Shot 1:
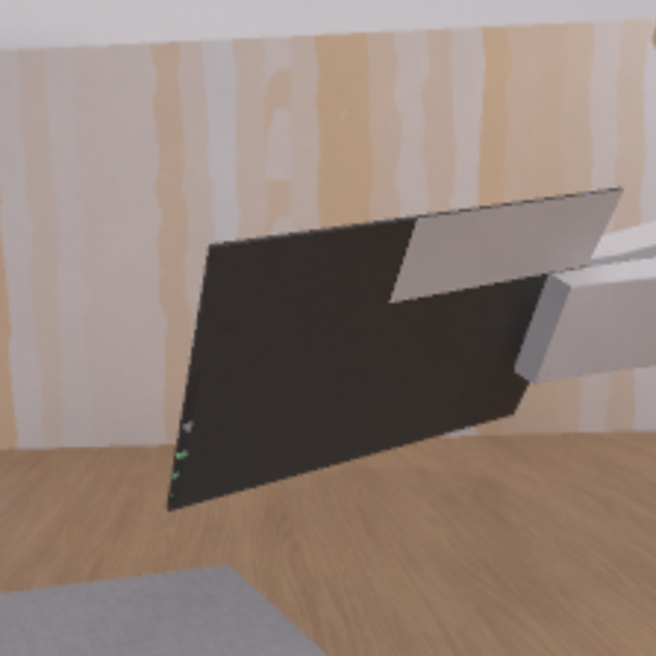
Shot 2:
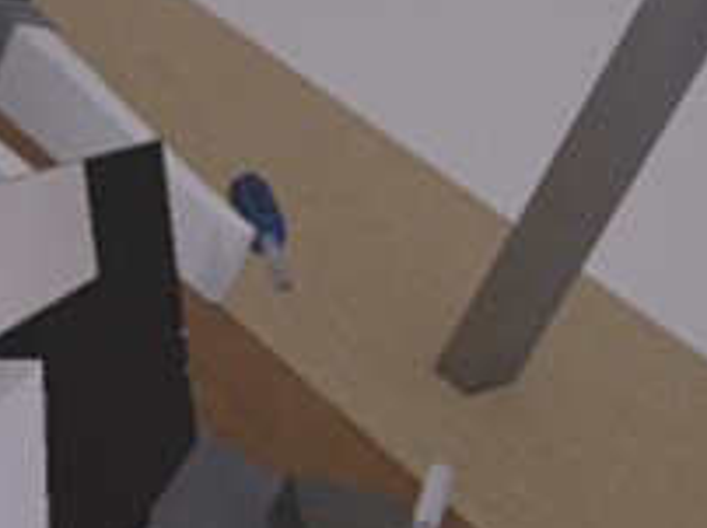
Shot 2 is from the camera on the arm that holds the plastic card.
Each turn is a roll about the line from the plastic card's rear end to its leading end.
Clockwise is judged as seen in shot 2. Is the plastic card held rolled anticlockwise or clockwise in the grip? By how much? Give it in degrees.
Anticlockwise, 6 degrees

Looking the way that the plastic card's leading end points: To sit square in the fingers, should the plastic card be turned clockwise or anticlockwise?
Clockwise
